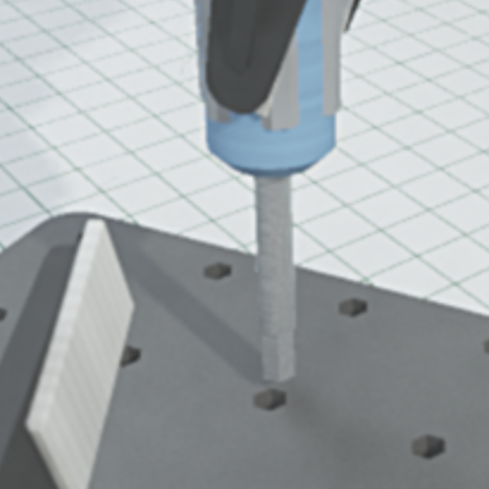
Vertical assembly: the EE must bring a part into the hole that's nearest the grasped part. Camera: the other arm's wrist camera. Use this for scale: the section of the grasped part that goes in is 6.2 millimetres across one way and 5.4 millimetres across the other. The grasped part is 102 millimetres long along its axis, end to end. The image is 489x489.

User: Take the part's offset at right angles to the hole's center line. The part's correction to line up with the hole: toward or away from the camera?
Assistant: Toward
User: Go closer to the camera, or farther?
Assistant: Closer.
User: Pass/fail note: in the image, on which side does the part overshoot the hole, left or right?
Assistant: Right
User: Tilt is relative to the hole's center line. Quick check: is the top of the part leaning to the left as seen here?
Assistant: No.
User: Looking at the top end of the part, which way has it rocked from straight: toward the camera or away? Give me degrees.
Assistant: Away from the camera, 5°
